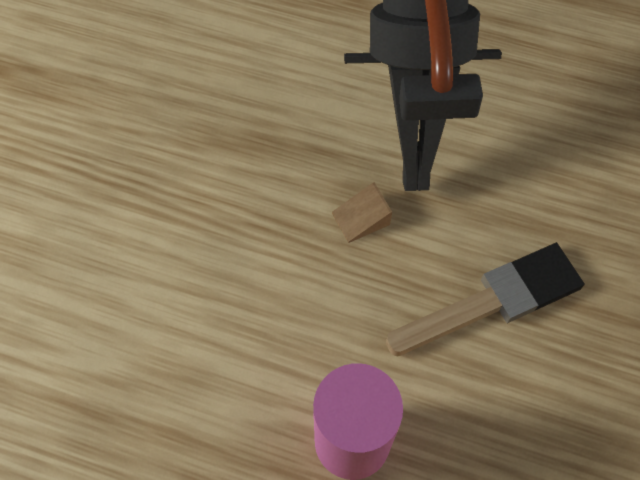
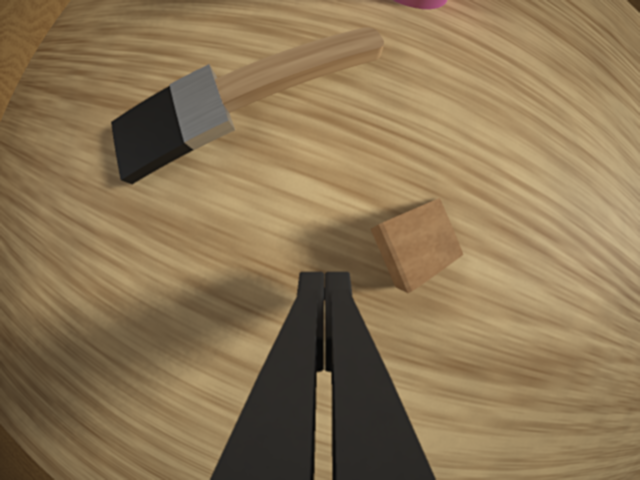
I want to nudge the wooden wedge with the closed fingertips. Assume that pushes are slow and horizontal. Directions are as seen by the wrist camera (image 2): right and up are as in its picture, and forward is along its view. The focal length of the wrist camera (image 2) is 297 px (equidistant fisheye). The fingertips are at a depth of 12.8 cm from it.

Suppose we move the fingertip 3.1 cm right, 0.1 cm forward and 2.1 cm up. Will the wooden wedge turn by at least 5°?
Yes

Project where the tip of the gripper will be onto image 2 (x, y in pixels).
(394, 240)

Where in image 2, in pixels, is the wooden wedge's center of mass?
(413, 245)

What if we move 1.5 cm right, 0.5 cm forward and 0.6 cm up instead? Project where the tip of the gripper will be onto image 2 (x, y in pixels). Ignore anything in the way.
(357, 273)

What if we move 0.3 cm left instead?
(318, 289)
